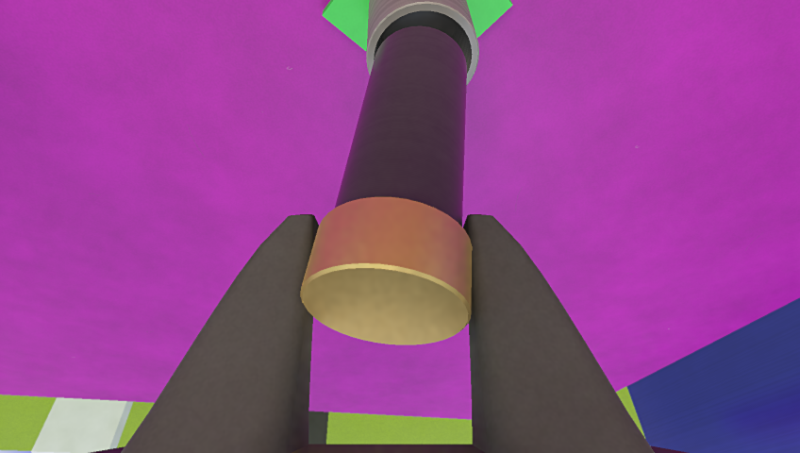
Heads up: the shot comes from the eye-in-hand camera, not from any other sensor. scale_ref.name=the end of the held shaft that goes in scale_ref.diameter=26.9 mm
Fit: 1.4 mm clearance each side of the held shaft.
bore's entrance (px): (422, 60)
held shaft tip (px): (419, 71)
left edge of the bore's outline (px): (374, 67)
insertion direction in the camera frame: [-0.03, -0.77, 0.63]
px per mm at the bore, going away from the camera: 3.1
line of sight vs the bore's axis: 29.7 degrees
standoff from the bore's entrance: 8.3 mm
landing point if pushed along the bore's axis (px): (418, 56)
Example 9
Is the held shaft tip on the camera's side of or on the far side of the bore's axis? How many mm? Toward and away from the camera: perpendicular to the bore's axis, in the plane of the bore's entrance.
camera's side, 1.5 mm
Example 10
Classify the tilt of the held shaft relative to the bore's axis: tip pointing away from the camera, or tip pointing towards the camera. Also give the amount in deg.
towards, 1.0 degrees
